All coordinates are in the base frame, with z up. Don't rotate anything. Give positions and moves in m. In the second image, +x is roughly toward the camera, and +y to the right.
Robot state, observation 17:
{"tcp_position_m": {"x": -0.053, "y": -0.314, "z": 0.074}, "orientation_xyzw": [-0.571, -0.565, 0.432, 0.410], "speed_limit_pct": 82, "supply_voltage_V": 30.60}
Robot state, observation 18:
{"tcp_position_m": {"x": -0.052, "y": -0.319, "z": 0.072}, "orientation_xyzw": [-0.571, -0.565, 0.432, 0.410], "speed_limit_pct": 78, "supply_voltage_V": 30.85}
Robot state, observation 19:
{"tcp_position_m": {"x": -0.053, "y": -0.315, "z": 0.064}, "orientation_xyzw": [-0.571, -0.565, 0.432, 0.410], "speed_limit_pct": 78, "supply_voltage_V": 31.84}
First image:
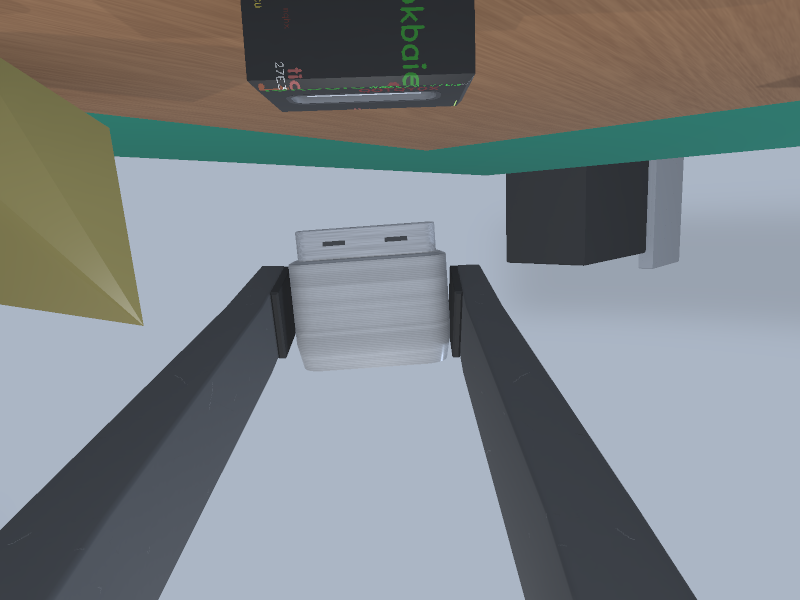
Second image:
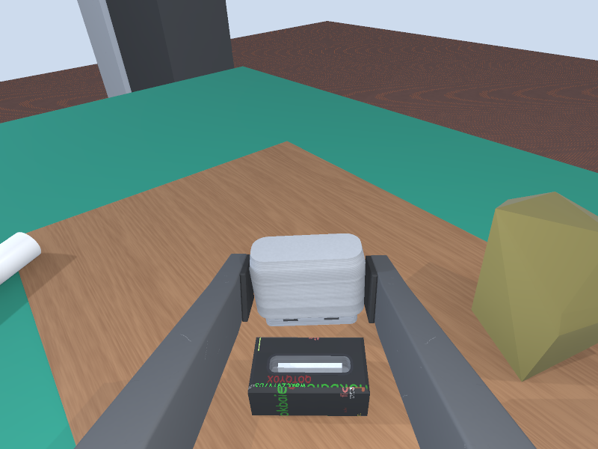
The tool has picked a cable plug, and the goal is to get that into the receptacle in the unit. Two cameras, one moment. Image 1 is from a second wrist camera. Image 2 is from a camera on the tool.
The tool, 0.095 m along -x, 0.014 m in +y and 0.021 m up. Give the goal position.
{"x": -0.148, "y": -0.301, "z": 0.085}
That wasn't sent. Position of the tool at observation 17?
{"x": -0.053, "y": -0.314, "z": 0.074}
